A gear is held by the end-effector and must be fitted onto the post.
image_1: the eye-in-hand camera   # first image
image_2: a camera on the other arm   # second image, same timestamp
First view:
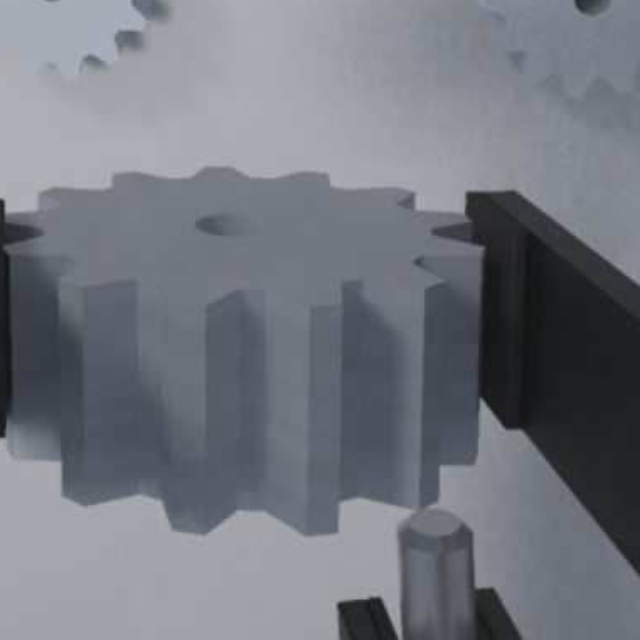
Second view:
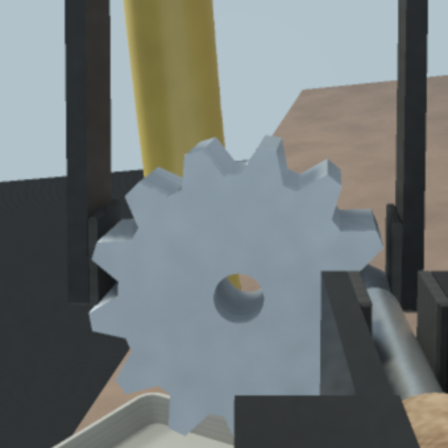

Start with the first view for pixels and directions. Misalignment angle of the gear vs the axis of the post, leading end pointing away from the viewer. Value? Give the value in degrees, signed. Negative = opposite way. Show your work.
If it were straight, the gear would be seen about 62° from end-on
It's seen about 66° from end-on
Its back end leans 66 - 62 = 4° away from the viewer, so its leading end points toward the viewer
Answer: -4

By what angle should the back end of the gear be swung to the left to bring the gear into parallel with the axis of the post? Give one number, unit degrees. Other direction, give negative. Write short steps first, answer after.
Leading end at (233, 418)
20 mm back along its center line: (234, 229)
If it were straight, that would be at (218, 233)
The difference has a component of 14.9 px to the right
At about 10.13 px/mm, that's 14.9 / 10.13 = 1.5 mm
Its back end leans asin(1.5 / 20) = 4° that way, so its leading end points to the left
Answer: 4

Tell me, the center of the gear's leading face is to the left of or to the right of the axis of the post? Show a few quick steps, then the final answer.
Leading end at (233, 418), post at (433, 521)
Gap along the axis ≈ 12.4 mm
Pushed straight on, it lands at (242, 529)
Its miss has a component of 192.1 px to the left
Scale that way ≈ 9.93 px/mm
Offset = 192.1 / 9.93 = 19.3 mm
Answer: left

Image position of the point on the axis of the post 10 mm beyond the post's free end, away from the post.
(429, 432)

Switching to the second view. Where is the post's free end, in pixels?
(373, 311)

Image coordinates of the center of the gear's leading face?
(238, 298)

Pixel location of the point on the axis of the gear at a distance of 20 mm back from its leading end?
(248, 270)

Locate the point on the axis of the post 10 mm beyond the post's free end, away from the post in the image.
(365, 291)

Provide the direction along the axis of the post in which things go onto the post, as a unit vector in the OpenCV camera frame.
[0.00, 0.13, -0.99]

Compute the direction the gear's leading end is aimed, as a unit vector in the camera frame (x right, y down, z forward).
[-0.08, 0.08, -0.99]

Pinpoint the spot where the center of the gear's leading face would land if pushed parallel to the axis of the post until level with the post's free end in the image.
(238, 324)

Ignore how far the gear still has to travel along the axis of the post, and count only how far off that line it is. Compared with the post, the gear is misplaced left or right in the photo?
Left

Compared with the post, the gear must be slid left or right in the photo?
Right
